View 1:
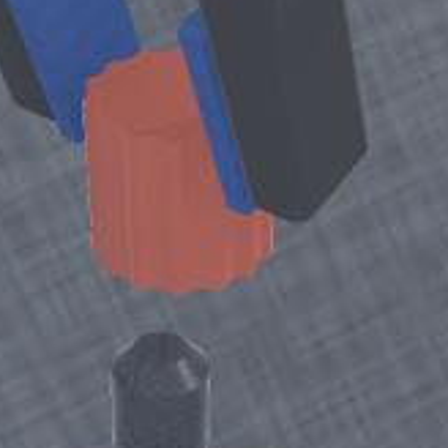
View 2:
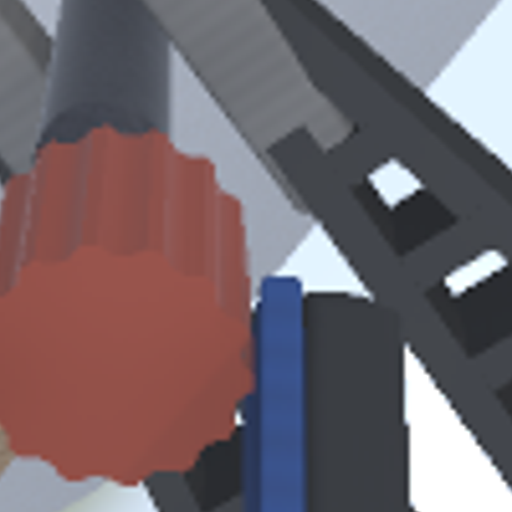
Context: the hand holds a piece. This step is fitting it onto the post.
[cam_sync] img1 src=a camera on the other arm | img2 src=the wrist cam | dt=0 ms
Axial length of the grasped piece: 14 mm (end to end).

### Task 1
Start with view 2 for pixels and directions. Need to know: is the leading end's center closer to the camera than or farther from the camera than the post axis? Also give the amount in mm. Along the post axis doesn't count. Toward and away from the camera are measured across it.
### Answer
1.1 mm closer
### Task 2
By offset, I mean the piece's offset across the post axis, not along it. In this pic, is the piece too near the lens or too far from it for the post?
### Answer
Too near
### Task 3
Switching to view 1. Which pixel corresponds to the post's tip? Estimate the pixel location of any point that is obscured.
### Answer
(160,348)
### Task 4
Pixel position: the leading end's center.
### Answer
(182,241)
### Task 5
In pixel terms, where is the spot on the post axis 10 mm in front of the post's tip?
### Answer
(160,251)
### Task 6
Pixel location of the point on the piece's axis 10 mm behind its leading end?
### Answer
(180,134)
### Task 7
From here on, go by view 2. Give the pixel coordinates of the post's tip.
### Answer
(100,178)
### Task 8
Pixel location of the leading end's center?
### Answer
(119,243)
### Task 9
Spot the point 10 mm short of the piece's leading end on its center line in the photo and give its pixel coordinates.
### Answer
(112,334)
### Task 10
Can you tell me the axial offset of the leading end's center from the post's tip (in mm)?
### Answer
11.1
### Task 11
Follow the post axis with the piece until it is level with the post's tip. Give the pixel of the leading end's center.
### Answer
(125,163)
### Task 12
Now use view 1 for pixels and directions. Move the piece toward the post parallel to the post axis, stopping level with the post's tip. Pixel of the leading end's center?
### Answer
(181,349)
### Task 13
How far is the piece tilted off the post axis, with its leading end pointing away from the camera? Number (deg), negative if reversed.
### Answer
+1.5
